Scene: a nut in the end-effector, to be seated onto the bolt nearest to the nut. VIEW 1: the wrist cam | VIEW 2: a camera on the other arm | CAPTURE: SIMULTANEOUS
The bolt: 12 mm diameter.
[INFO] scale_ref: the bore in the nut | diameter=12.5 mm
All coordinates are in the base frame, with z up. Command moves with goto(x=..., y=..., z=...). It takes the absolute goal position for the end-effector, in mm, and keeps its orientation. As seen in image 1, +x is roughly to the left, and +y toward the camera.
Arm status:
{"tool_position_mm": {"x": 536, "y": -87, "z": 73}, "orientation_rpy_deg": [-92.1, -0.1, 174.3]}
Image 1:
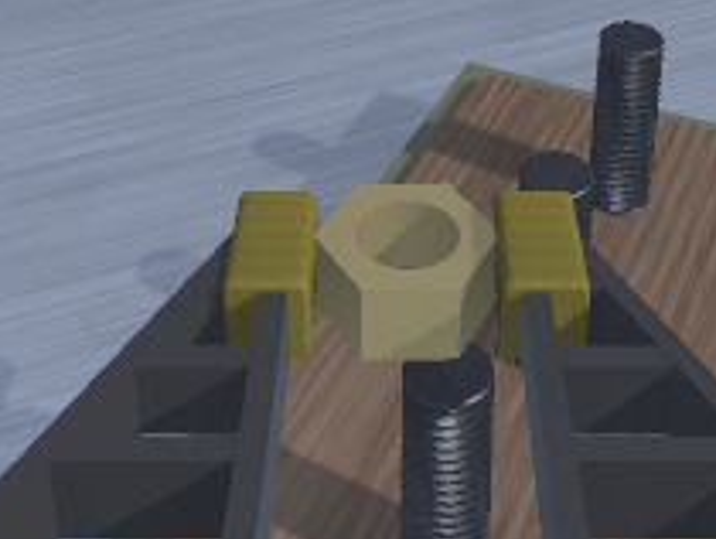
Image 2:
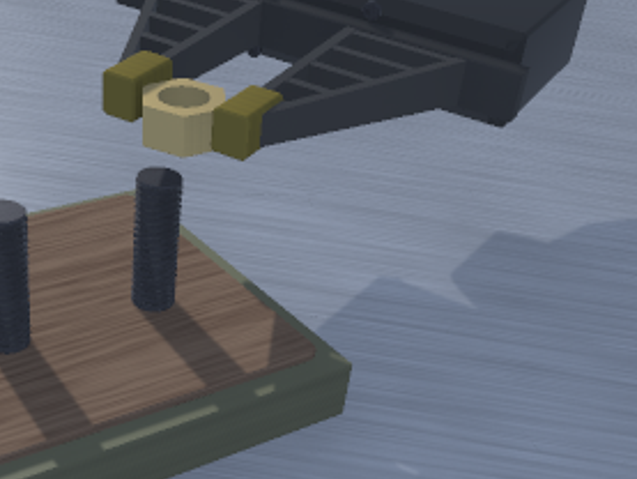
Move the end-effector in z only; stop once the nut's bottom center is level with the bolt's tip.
goto(x=536, y=-87, z=62)
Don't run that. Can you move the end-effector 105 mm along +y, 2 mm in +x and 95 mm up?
goto(x=538, y=18, z=168)
